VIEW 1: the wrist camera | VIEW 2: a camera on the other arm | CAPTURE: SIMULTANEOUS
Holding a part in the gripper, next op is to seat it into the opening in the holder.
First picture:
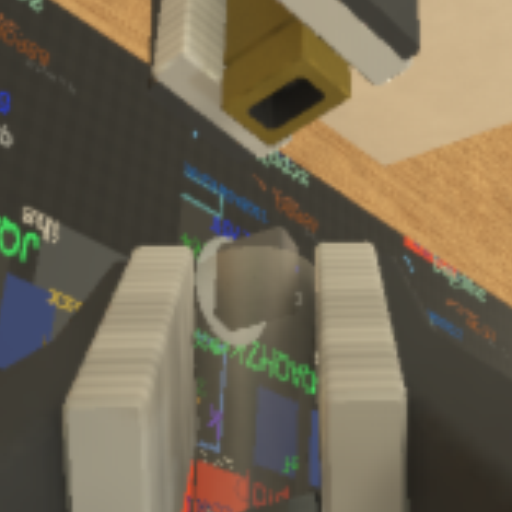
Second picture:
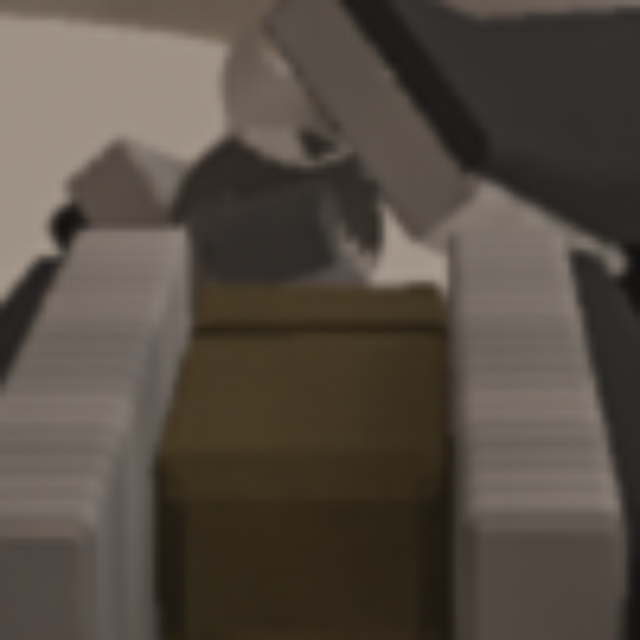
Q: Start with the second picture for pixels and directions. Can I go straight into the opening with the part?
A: Not yet. Twist the part 16.7° counterclockwise, as seen from its back end. Move the part 4.0 mm right and 0.8 mm toward the camera. Then guide it straight in.
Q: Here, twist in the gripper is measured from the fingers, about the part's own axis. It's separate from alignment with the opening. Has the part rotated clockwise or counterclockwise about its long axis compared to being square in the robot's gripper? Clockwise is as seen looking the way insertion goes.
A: Counterclockwise
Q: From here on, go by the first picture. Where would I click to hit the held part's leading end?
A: (256, 245)
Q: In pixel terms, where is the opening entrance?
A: (286, 104)
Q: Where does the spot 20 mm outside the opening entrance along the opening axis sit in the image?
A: (286, 235)
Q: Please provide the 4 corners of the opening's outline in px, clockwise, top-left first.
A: (244, 111), (301, 74), (328, 97), (271, 132)
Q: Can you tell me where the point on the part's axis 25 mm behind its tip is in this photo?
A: (252, 459)
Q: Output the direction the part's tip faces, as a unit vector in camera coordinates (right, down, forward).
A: [-0.04, -0.66, 0.75]
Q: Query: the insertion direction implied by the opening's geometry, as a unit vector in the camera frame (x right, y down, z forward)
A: [-0.04, -0.66, 0.75]
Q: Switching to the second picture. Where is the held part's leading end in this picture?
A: (271, 257)
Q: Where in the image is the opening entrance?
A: (324, 362)
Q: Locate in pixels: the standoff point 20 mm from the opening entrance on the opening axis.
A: (336, 250)
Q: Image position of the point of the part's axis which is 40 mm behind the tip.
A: (301, 103)
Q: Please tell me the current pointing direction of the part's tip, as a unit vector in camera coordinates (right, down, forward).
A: [0.03, 0.17, -0.98]
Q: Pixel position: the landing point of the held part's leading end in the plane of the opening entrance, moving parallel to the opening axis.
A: (249, 366)
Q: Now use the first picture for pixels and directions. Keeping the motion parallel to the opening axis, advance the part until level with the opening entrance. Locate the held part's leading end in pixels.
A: (259, 119)
